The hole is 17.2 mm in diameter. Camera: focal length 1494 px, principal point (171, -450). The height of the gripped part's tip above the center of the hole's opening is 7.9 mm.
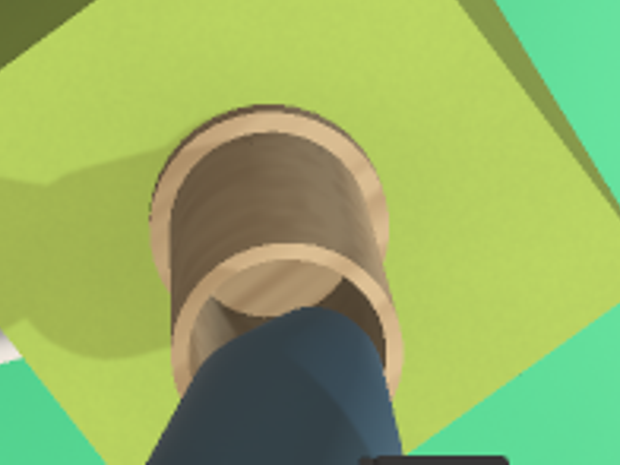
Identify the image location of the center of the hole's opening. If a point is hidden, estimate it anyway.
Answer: (287, 355)

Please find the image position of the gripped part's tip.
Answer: (322, 367)

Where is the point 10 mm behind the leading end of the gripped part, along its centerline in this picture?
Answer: (291, 443)

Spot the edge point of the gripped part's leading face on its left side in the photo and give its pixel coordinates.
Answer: (263, 365)

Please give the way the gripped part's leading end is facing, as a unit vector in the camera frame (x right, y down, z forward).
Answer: [0.33, -0.05, 0.94]

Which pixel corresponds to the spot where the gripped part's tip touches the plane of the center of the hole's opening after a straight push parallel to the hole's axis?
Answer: (312, 311)

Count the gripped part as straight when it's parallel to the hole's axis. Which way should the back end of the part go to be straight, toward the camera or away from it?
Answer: Away from the camera, by 4°.

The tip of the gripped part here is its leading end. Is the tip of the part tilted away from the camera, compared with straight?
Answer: Yes

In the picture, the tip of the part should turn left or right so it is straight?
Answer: left

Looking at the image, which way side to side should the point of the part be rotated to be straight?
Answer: Left

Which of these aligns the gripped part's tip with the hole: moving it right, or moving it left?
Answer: left

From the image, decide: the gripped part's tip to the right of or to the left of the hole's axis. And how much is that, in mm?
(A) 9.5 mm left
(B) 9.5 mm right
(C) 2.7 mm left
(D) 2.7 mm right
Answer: D

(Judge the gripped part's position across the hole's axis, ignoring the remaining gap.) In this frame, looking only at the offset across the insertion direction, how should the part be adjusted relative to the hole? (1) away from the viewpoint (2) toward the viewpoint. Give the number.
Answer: 1

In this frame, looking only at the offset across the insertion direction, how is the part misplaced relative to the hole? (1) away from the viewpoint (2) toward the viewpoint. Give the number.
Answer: 2
